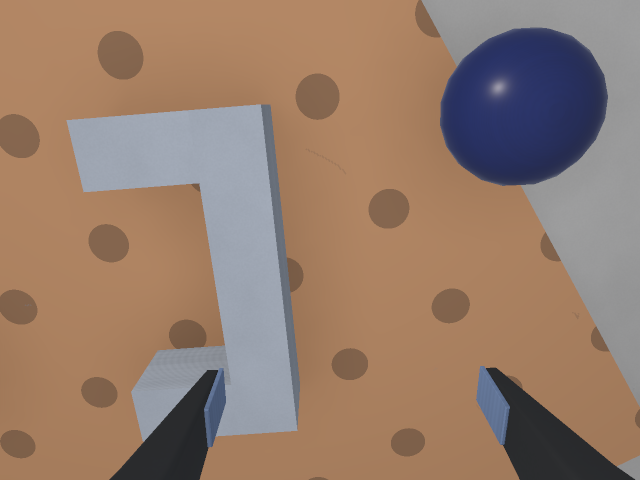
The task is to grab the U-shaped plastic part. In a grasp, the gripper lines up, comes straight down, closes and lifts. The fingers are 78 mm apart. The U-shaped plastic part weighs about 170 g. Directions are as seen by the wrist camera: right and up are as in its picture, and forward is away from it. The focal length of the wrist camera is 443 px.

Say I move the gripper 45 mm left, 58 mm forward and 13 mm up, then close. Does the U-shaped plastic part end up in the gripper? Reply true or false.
true
